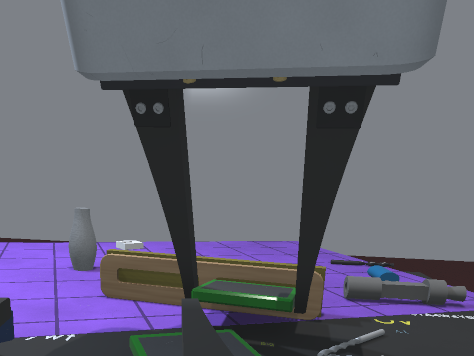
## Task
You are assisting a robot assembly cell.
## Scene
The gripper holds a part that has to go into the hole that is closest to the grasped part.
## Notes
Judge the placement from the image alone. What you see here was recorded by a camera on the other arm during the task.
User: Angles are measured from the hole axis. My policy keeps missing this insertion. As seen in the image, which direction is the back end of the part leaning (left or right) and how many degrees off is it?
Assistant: Left, 1.7 degrees
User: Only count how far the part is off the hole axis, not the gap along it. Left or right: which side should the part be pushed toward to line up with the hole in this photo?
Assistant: right
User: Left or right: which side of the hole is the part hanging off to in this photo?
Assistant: left
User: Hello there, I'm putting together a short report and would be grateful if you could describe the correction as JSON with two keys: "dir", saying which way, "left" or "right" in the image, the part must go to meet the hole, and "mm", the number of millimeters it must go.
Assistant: {"dir": "right", "mm": 3.0}
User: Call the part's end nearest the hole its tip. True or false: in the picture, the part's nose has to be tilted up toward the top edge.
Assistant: True
